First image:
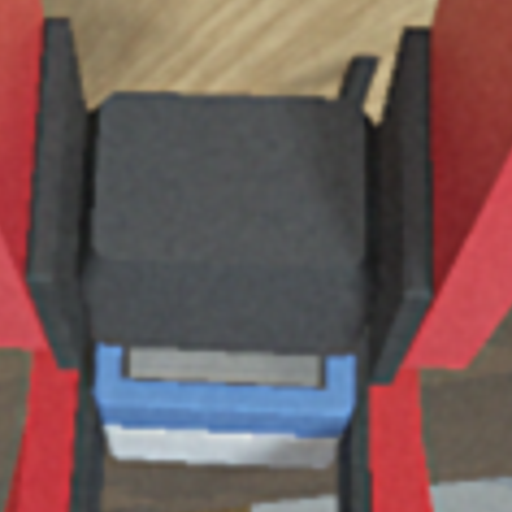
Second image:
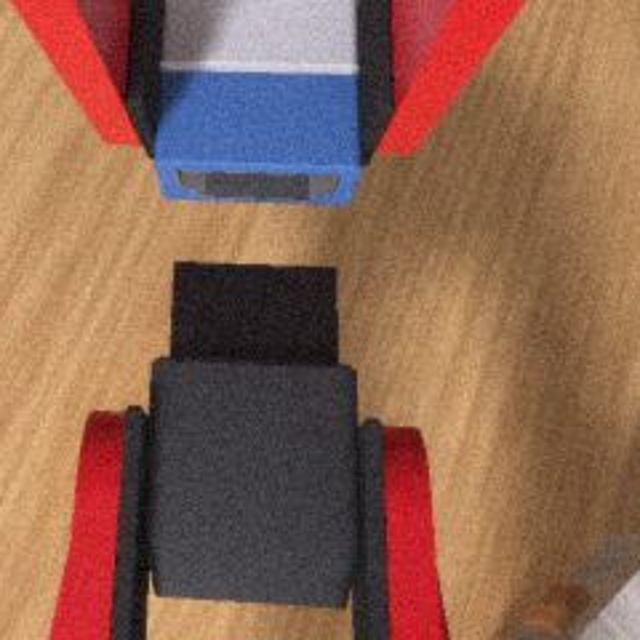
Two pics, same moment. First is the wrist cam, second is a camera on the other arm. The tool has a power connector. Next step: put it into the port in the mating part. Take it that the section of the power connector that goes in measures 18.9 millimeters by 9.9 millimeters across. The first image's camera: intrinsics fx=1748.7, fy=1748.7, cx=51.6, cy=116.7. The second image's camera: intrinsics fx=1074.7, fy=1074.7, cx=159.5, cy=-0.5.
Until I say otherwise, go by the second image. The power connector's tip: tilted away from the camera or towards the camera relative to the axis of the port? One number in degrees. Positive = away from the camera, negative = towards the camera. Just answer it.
0

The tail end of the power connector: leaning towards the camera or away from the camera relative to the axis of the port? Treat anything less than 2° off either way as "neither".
neither

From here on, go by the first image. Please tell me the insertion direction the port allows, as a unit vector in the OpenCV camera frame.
[0.08, 0.36, 0.93]

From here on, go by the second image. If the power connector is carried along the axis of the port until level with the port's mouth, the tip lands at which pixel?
(256, 186)

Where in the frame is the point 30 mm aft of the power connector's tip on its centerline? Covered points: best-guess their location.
(250, 553)

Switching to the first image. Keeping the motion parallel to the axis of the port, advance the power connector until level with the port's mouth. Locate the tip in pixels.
(225, 328)

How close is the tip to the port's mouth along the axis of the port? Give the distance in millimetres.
10.8 mm

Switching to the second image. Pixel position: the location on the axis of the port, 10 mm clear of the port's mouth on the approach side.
(255, 266)

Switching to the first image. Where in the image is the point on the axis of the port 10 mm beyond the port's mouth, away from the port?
(225, 302)

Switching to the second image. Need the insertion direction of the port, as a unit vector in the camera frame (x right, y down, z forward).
[0.06, -0.89, 0.45]

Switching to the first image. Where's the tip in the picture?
(226, 299)

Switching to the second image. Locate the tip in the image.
(254, 273)

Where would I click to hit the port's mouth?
(256, 185)

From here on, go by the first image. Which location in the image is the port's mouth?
(224, 329)

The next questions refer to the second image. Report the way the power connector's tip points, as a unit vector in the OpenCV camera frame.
[0.05, -0.89, 0.45]

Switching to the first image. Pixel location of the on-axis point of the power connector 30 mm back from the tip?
(229, 196)

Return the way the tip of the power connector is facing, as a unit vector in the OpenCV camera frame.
[0.09, 0.36, 0.93]

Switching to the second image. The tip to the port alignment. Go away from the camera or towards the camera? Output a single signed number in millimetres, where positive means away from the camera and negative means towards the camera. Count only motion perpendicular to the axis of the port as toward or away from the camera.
-0.1
